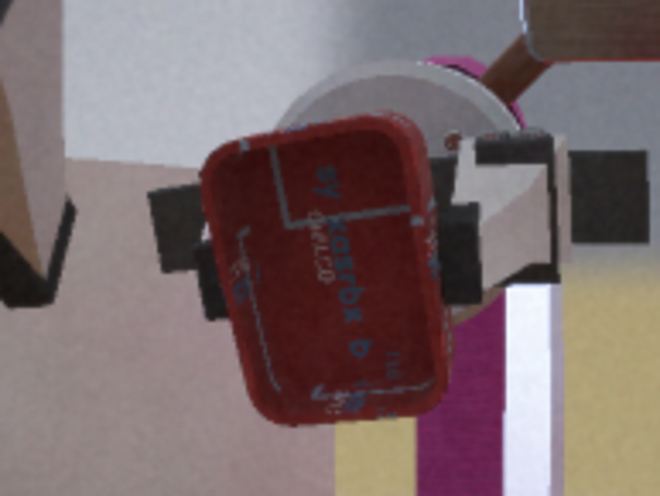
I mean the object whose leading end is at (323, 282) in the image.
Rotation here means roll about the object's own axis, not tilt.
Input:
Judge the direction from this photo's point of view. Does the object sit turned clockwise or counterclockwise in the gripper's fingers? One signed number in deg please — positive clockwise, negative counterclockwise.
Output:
-3
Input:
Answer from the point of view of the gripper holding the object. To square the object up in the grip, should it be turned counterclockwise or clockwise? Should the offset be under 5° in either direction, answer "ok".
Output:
ok
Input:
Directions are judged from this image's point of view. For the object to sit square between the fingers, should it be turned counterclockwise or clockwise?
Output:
clockwise
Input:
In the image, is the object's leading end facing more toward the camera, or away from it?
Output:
toward
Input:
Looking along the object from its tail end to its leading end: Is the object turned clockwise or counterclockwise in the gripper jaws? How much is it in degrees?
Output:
clockwise, 3°
